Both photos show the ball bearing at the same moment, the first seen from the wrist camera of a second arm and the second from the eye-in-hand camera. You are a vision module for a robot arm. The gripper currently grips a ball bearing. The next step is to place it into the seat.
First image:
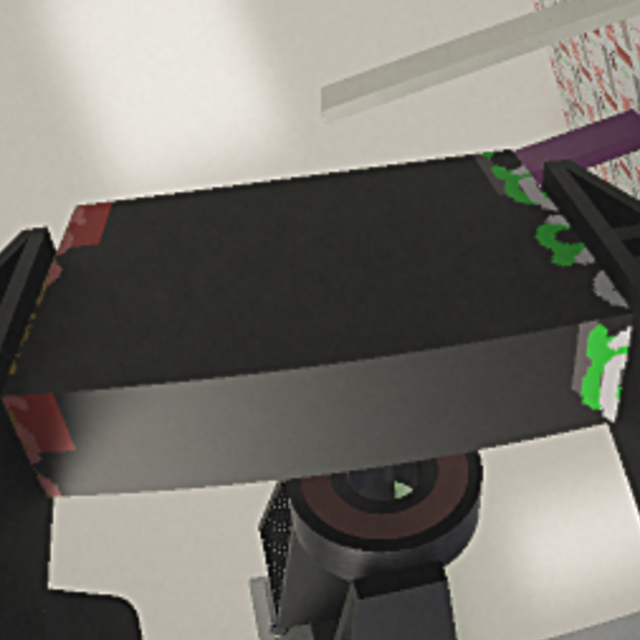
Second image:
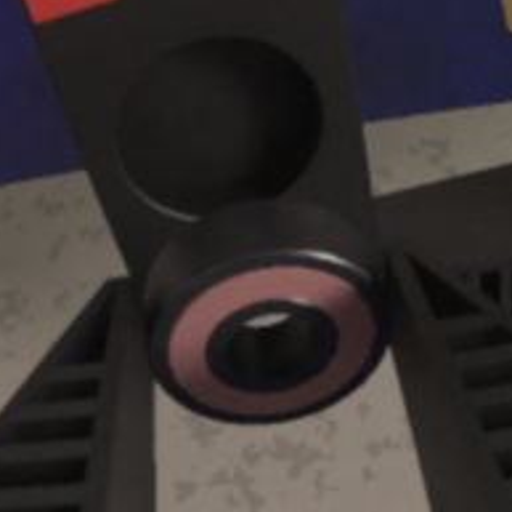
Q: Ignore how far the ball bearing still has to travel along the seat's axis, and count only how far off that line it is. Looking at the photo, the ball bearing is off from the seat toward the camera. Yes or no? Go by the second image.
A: No
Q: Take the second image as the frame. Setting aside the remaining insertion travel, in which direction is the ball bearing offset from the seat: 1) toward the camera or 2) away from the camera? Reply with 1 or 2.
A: 2
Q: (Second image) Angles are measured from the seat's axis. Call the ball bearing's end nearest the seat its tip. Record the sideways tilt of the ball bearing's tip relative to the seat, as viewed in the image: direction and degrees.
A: Right, 3°
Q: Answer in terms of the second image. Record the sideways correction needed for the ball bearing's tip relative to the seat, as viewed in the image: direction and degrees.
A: Left, 3°
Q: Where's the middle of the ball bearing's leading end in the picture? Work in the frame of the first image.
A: (384,471)
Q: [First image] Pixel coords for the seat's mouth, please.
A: (302,360)
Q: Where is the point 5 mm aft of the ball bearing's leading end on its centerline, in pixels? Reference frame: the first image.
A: (385,491)
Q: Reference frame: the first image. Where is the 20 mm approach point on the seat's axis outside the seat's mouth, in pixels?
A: (318,466)
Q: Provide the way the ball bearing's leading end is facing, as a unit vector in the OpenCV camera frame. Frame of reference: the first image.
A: [-0.10, -0.88, -0.47]
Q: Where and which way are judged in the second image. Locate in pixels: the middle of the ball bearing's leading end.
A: (261,294)
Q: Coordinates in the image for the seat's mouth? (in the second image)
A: (220,134)
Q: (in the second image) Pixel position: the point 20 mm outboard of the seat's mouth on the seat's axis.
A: (244,219)
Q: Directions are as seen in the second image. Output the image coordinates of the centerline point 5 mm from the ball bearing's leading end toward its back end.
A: (267,322)
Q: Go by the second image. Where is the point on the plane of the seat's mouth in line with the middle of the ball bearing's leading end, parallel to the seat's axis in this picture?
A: (232,187)
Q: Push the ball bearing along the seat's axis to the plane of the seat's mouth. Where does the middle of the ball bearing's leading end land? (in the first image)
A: (375,348)
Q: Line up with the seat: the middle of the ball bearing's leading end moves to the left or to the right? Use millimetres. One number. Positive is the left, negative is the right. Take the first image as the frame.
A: +9.3
